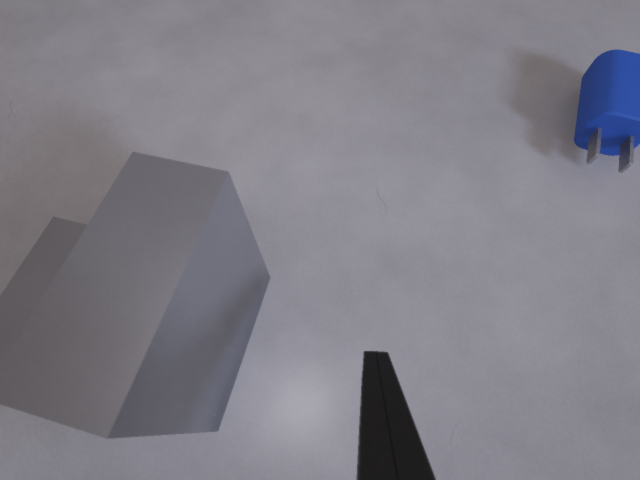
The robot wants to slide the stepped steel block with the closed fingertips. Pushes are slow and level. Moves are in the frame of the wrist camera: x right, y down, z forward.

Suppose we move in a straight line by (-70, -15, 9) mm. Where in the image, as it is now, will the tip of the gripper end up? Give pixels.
(120, 297)

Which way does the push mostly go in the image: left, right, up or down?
left

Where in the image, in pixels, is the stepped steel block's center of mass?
(152, 311)

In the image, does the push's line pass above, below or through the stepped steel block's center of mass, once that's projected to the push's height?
Through it

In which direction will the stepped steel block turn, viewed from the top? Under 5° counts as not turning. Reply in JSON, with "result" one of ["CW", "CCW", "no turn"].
{"result": "no turn"}
